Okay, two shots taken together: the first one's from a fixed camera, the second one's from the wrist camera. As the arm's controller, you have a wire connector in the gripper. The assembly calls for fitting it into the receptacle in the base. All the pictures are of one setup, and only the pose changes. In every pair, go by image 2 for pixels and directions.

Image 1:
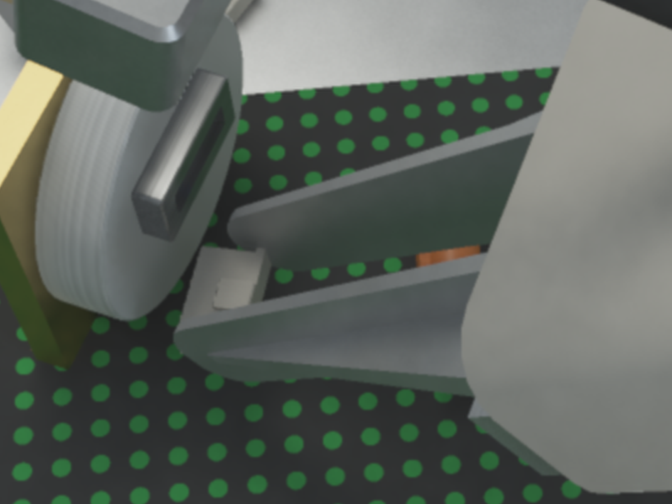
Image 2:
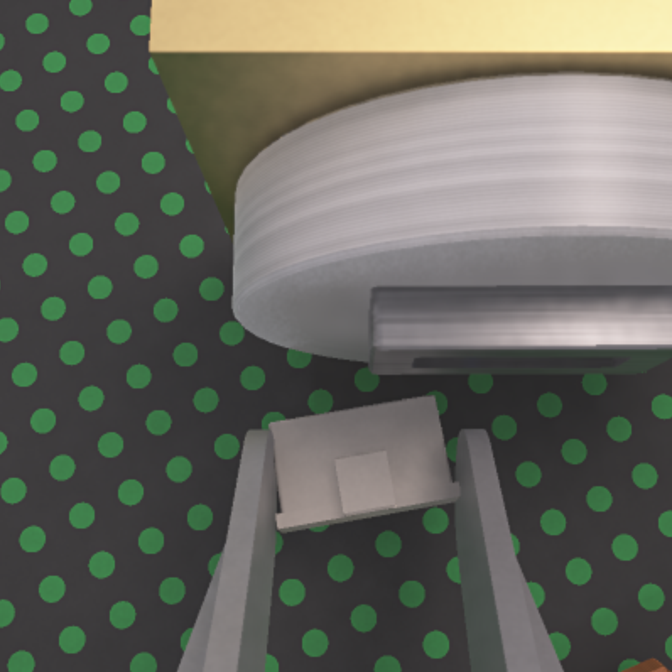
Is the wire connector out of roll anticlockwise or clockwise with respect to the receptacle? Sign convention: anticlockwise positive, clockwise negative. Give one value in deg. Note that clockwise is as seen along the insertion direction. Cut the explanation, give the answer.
0

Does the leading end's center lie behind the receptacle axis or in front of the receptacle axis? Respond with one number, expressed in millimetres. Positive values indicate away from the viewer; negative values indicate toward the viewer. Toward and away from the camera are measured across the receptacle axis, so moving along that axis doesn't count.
26

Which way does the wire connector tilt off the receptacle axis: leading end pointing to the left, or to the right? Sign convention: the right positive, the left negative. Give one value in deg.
-10

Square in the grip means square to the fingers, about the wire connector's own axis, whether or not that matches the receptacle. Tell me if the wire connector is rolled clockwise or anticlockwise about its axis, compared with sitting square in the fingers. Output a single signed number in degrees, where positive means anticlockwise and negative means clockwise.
0

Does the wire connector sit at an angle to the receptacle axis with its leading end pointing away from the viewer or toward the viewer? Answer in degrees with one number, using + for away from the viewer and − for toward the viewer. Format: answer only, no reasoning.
4

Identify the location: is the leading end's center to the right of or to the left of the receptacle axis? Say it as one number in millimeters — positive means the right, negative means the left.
-21

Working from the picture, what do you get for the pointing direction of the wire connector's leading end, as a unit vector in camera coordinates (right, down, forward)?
[-0.17, -0.94, 0.29]

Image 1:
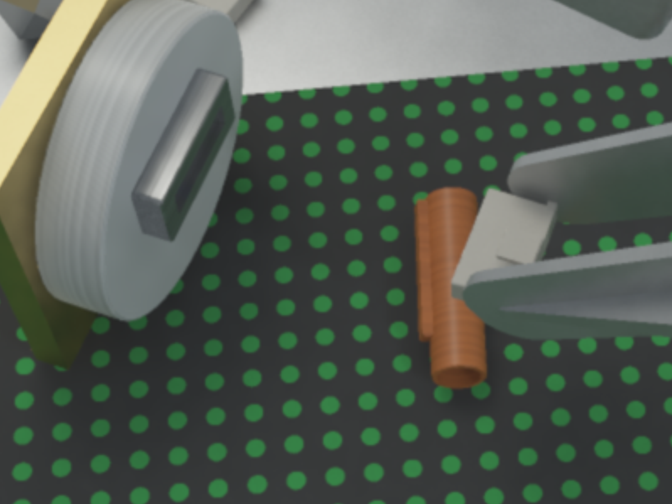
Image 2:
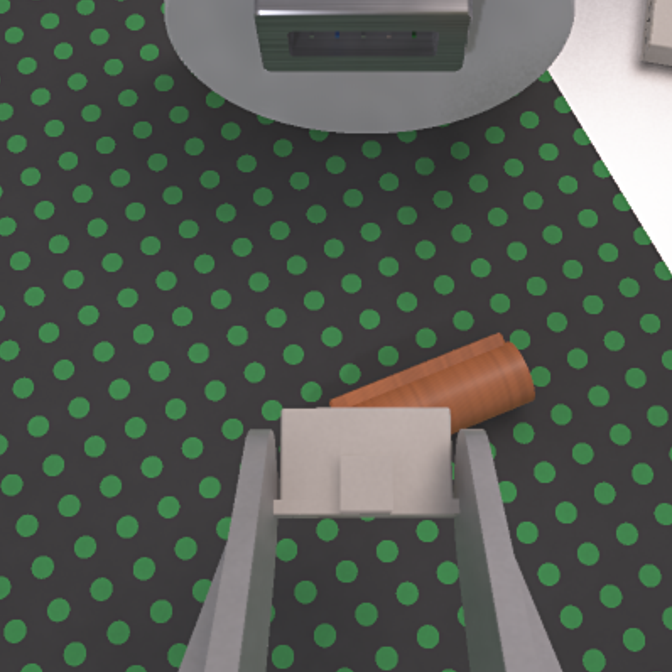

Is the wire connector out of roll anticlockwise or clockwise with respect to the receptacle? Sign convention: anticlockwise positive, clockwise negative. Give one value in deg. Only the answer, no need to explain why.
0

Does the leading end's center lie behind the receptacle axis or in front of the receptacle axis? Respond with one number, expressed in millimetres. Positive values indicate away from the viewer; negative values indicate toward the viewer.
0

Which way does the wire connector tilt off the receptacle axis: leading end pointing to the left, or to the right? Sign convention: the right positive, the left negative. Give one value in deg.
0

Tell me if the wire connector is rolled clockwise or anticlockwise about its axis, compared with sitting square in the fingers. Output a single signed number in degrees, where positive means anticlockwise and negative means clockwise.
0

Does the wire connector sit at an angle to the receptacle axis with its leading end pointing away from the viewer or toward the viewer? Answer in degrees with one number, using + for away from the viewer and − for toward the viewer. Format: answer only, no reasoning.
0

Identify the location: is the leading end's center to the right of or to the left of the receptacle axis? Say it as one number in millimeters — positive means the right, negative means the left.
0

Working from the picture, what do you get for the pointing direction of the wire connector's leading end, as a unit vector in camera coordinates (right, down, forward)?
[-0.01, -0.96, 0.27]
